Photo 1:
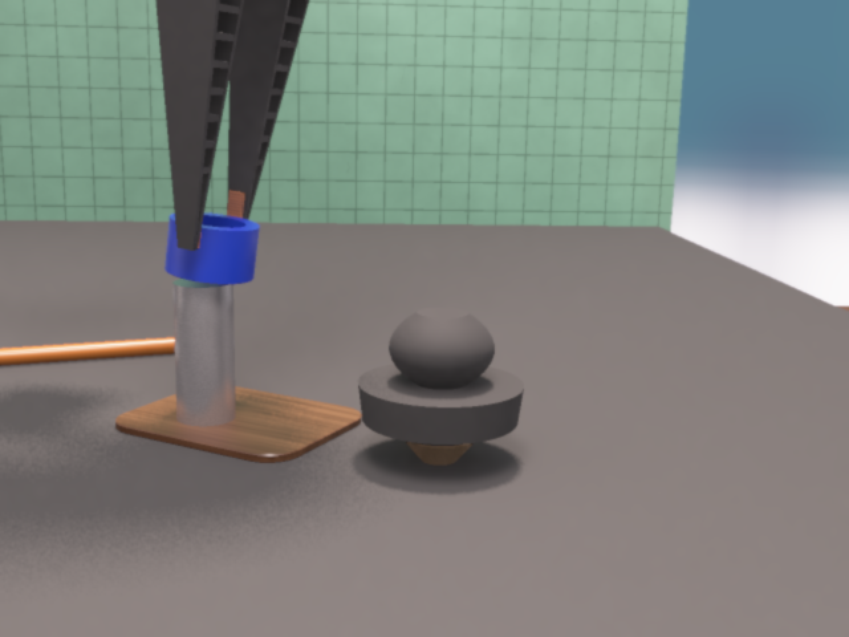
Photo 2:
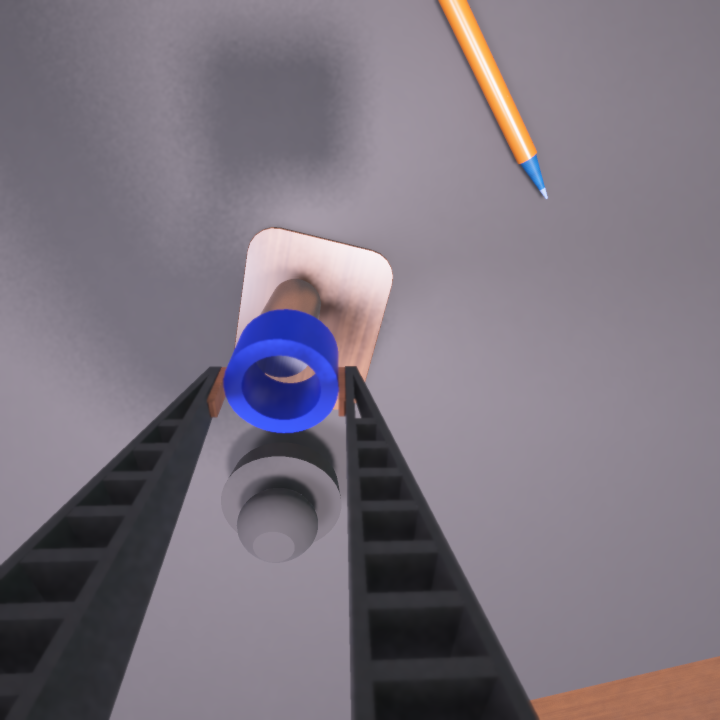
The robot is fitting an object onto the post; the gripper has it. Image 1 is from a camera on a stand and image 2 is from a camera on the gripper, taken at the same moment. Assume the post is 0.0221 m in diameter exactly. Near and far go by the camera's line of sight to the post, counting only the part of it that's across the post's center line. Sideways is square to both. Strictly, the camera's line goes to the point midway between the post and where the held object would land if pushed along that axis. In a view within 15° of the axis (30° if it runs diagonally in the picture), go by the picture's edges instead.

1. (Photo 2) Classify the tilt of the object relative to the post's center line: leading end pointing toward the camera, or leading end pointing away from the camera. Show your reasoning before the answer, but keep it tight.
If it were straight, the object would be seen about 24° from end-on
It's seen about 31° from end-on
Its rear end leans 31 - 24 = 7° away from the camera, so its leading end points toward the camera
So: Toward
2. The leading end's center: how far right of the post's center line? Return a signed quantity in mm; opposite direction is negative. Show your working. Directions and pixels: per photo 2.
Leading end at (288, 354), post at (280, 347)
Gap along the axis ≈ 2.8 mm
Pushed straight on, it lands at (289, 351)
Its miss has a component of 10.1 px right
Scale that way ≈ 3.03 px/mm
Offset = 10.1 / 3.03 = 3.3 mm
So: 3.3
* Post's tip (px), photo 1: (203, 282)
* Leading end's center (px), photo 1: (209, 273)
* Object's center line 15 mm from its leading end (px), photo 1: (213, 234)
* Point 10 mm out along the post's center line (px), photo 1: (202, 255)
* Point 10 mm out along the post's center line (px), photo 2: (275, 360)
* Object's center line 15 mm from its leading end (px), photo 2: (283, 379)
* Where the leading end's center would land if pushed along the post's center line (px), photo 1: (209, 280)
